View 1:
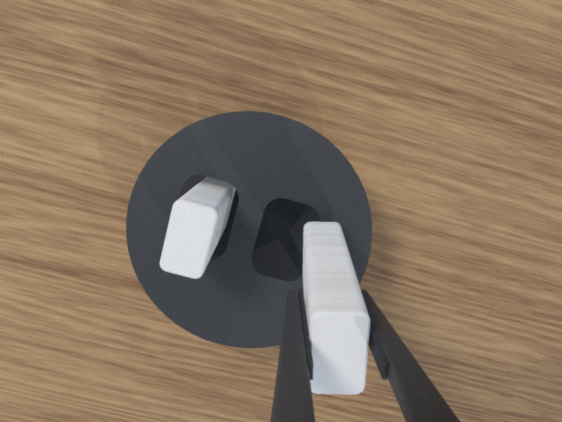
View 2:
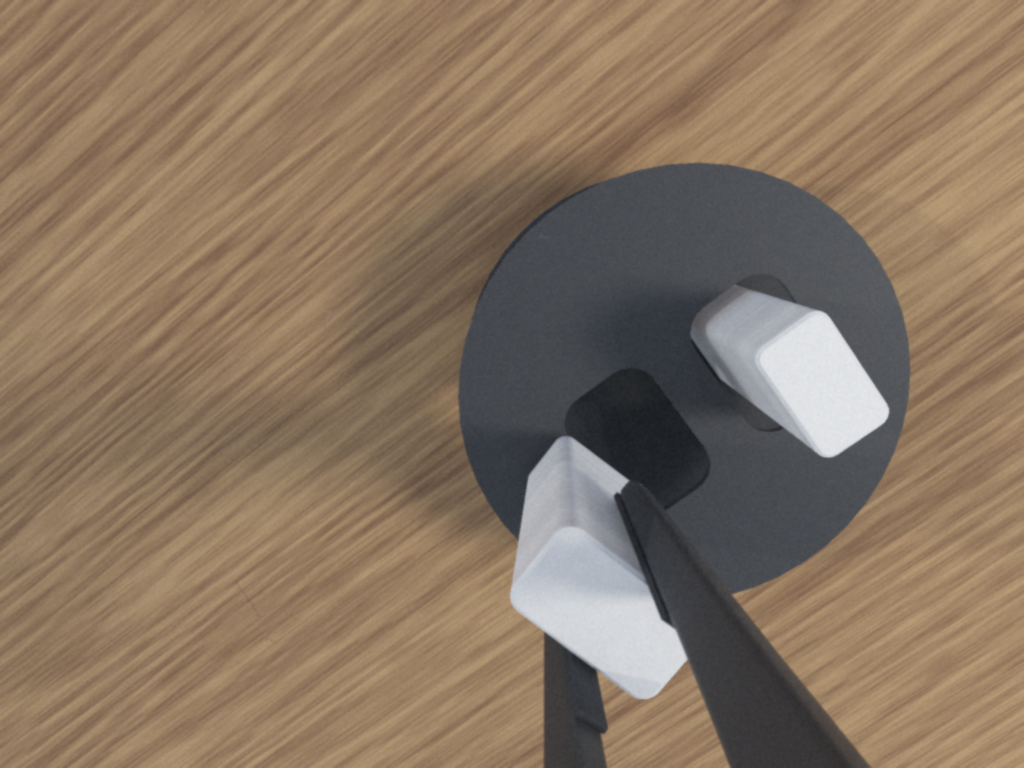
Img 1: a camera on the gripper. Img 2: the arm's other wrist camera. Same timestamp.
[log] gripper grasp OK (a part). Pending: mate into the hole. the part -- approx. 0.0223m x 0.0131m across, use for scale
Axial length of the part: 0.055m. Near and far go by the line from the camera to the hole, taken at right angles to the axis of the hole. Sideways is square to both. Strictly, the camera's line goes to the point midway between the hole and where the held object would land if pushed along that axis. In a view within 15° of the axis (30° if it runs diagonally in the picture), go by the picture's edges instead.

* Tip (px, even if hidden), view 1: (321,250)
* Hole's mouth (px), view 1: (285,240)
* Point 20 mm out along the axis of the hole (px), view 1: (286,259)
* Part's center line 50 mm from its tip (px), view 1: (336,341)
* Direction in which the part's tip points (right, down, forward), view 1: [0.03, -0.33, 0.94]
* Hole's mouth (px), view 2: (638,444)
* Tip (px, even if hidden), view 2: (588,490)
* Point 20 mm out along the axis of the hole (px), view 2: (659,481)
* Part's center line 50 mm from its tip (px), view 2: (604,597)
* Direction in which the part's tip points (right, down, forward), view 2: [0.06, -0.13, 0.99]
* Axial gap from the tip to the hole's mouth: 3 mm
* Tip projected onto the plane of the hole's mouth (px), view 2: (586,485)
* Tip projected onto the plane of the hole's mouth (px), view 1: (320,248)
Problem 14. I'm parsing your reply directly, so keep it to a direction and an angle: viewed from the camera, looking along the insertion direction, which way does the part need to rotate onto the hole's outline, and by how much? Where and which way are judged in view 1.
clockwise 16°
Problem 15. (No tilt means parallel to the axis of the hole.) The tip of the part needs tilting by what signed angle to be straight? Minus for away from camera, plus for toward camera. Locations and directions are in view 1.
-6°
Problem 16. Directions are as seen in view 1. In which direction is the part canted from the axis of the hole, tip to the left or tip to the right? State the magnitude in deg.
Right, 3 degrees
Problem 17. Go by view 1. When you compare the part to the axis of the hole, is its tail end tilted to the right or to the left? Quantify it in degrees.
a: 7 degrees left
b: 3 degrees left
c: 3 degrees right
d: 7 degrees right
b
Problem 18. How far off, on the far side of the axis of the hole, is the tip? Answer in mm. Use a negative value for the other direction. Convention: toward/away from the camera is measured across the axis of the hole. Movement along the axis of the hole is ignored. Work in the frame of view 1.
5
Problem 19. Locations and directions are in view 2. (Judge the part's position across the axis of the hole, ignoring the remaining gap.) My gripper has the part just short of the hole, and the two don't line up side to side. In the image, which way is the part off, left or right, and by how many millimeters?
Left, 13 mm
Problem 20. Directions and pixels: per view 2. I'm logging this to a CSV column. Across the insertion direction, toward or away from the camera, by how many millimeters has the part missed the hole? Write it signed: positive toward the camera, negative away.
-4
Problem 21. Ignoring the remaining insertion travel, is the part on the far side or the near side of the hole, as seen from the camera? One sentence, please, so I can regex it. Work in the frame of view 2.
It is on the far side.
